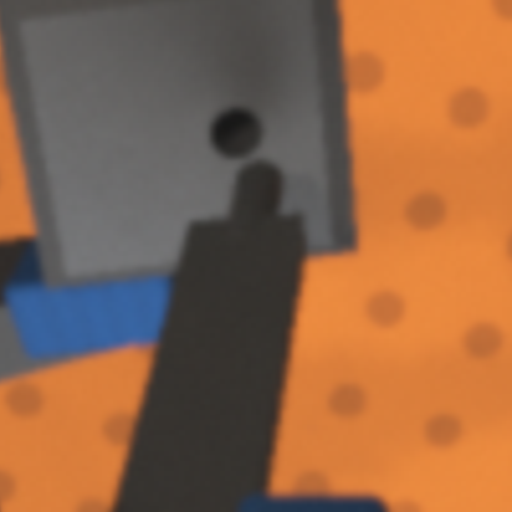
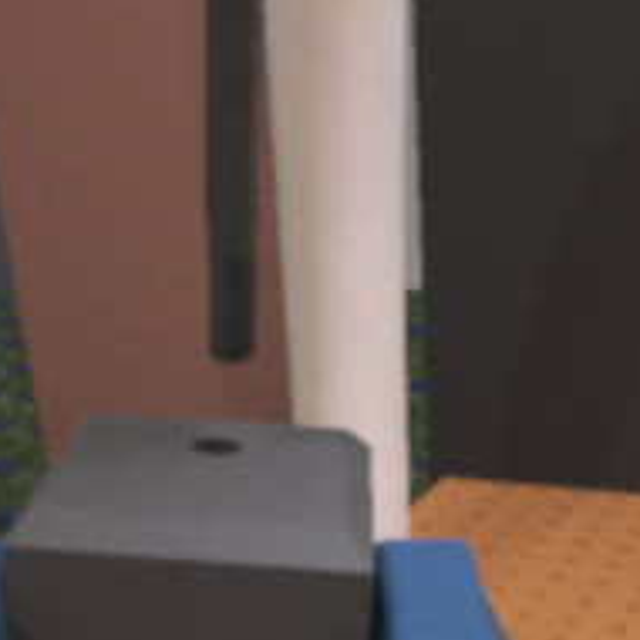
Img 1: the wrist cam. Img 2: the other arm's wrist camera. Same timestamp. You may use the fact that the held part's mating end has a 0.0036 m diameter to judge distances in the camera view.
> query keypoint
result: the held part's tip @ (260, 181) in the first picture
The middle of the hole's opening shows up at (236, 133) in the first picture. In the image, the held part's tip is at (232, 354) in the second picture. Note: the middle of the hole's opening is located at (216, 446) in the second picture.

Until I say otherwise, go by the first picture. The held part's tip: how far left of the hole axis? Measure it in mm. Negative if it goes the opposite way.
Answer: -1.6
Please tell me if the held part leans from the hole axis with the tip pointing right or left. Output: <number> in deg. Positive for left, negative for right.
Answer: -7
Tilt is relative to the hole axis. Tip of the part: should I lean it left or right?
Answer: Left.
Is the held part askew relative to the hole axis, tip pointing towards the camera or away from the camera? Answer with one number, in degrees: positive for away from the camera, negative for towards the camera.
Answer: 1
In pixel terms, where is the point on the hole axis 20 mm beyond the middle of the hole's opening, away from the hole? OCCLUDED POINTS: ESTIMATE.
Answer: (242, 259)
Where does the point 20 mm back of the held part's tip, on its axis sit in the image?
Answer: (231, 316)
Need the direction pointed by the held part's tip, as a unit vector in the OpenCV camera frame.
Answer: [0.15, -0.63, 0.76]
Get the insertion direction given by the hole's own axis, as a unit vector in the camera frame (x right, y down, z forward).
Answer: [0.02, -0.64, 0.77]
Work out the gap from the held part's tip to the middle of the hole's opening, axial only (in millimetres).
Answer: 6.9
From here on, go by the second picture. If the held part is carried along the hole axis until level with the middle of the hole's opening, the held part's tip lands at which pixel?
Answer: (228, 440)
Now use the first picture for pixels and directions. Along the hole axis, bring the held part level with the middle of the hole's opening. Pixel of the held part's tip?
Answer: (257, 141)
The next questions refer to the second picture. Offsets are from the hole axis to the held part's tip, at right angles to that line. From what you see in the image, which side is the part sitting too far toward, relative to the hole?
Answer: The right
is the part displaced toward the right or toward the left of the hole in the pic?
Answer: toward the right
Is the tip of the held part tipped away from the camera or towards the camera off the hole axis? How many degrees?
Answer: 7° away
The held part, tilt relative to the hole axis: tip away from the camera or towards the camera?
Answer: away
